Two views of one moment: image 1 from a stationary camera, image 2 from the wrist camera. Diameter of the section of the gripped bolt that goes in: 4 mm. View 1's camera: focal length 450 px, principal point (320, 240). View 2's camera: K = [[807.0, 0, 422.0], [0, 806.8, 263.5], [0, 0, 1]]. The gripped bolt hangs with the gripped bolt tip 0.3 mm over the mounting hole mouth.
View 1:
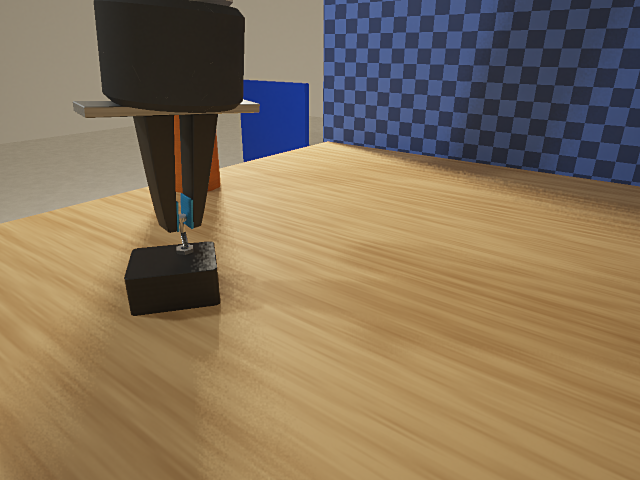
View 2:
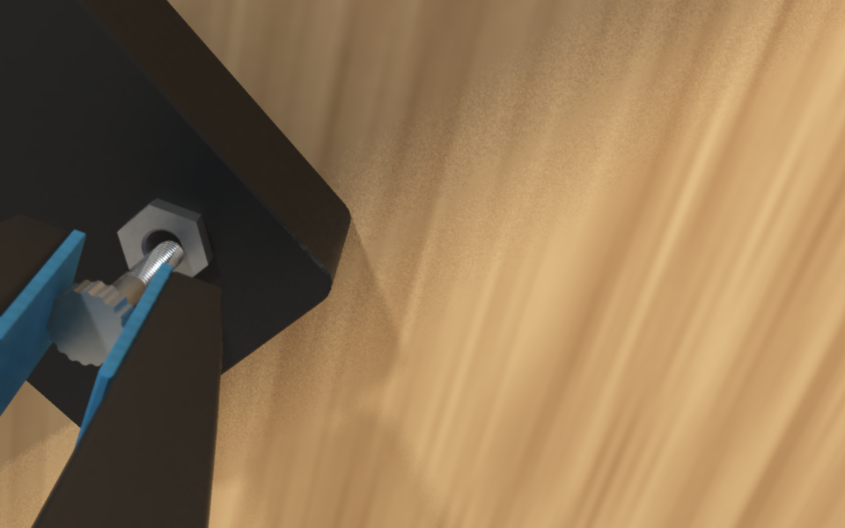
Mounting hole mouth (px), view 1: (184, 247)
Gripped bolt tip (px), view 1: (186, 246)
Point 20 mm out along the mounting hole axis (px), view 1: (181, 221)
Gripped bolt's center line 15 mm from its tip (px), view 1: (181, 228)
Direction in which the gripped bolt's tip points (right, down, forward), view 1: [0.07, 0.89, 0.46]
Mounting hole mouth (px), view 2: (163, 248)
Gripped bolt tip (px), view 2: (171, 253)
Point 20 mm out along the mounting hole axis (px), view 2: (109, 314)
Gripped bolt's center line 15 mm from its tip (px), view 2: (122, 296)
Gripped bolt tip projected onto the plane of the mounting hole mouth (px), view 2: (171, 252)
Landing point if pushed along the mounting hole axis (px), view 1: (186, 247)
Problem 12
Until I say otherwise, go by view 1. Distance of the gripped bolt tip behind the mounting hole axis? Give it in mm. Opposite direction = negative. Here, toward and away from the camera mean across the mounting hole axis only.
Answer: 0.5
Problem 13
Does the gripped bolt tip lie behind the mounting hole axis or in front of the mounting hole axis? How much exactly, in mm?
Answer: 0.5 mm behind
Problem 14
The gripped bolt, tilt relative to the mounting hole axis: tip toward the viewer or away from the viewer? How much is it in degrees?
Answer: 3° away
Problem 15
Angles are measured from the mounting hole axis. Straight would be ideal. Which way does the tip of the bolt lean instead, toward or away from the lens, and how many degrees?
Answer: Away from the lens, 3°
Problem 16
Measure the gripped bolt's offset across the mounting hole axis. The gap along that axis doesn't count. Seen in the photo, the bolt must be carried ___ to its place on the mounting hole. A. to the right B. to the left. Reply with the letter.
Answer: B
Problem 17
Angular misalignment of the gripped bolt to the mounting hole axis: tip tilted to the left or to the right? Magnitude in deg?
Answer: 5° right
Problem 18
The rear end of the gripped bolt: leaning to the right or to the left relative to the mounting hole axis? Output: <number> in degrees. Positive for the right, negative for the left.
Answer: -5
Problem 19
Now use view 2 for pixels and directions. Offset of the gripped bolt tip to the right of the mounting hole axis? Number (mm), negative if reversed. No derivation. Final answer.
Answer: 1.2
